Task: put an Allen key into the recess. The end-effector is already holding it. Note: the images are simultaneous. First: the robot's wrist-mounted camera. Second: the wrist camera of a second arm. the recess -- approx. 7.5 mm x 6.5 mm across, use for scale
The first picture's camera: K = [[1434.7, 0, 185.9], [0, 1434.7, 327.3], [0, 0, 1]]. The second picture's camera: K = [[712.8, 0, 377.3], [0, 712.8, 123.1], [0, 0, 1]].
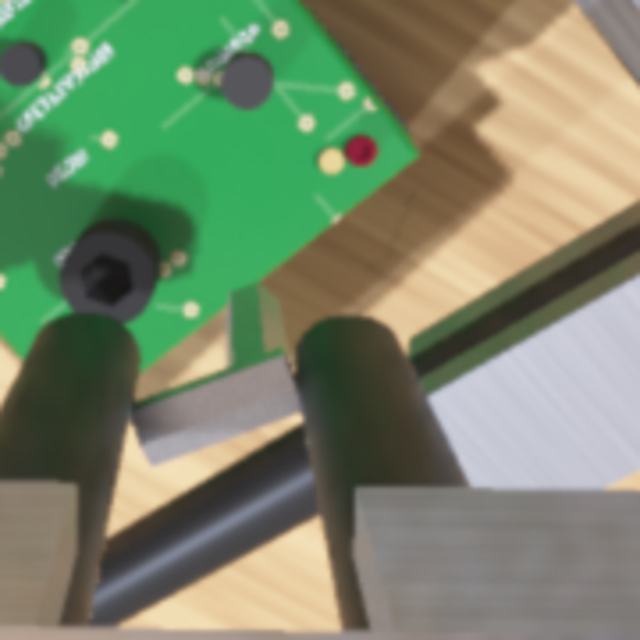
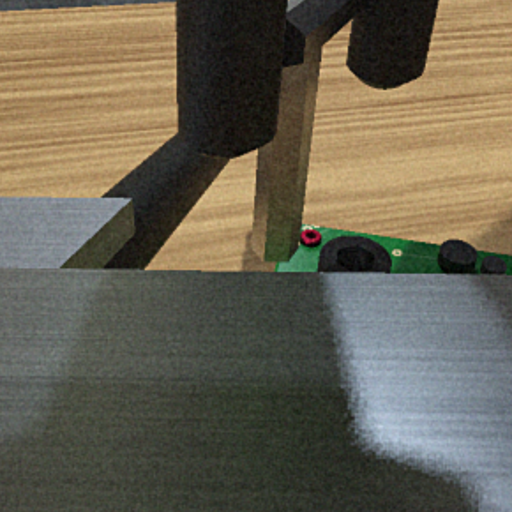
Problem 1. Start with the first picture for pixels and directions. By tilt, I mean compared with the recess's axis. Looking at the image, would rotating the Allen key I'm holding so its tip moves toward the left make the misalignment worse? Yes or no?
Yes
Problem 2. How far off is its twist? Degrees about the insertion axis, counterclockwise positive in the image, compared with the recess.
-18
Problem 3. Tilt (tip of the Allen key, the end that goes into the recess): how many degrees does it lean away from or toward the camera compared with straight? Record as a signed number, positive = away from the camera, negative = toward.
4°
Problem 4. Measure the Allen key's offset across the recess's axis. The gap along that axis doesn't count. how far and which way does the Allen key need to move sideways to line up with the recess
18.5 mm left
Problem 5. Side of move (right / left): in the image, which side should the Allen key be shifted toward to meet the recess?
Left
